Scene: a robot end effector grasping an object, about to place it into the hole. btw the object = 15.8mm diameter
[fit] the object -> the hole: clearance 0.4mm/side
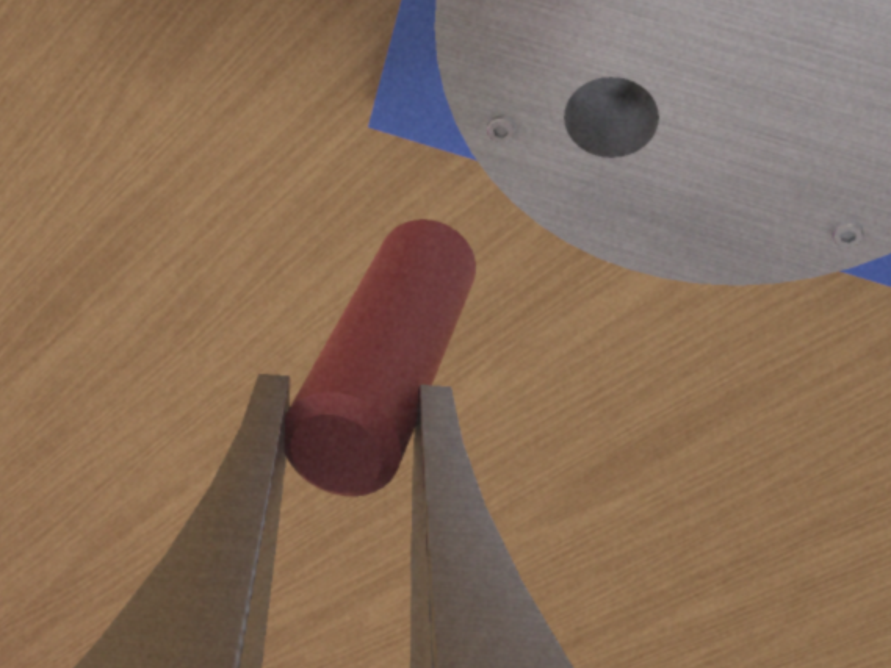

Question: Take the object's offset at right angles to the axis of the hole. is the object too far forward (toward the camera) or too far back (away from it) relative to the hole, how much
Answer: too far back, 6.3 mm

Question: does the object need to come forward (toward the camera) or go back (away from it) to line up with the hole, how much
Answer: forward, 6.3 mm

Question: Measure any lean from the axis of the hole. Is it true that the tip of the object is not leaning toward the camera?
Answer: Yes

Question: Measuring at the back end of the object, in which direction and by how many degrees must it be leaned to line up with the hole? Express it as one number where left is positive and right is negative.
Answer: -3°

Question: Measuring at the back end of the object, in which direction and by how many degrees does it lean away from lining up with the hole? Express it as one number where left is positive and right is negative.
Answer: +3°

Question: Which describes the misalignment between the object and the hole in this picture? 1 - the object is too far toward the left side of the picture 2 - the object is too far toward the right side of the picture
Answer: 1

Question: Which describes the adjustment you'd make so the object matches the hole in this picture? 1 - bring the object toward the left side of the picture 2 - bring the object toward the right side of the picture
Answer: 2

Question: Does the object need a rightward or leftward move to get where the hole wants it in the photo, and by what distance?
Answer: Rightward, 24.3 mm
